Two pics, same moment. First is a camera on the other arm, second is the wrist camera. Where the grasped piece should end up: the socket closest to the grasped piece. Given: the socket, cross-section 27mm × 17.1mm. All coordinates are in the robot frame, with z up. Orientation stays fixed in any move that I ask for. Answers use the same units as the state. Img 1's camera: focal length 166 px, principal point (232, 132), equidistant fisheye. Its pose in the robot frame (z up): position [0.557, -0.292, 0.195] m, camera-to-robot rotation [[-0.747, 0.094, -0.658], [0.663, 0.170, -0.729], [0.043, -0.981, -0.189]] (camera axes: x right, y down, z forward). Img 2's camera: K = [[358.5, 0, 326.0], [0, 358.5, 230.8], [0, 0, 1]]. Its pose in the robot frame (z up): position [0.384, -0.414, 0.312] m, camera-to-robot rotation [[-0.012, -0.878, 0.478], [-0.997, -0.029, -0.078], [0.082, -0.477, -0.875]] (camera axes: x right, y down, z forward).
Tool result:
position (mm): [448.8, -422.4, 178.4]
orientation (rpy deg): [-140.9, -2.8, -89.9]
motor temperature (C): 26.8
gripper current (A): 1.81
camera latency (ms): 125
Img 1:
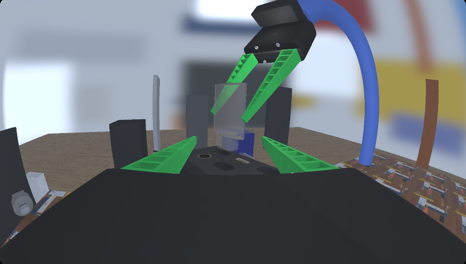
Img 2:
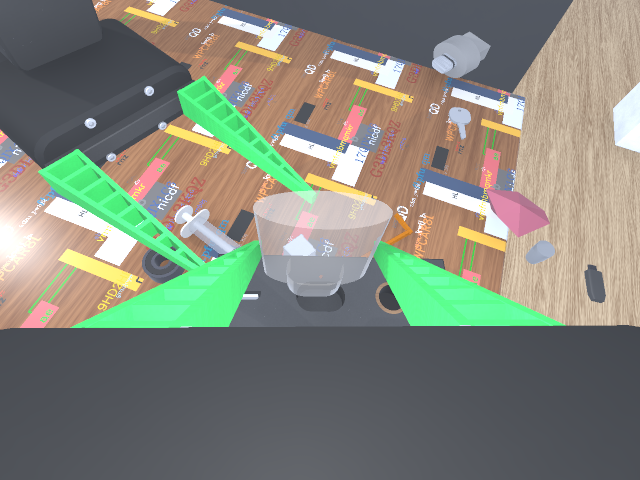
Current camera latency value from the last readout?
125 ms

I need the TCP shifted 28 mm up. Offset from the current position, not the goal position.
[0.0, 0.0, 28.0]
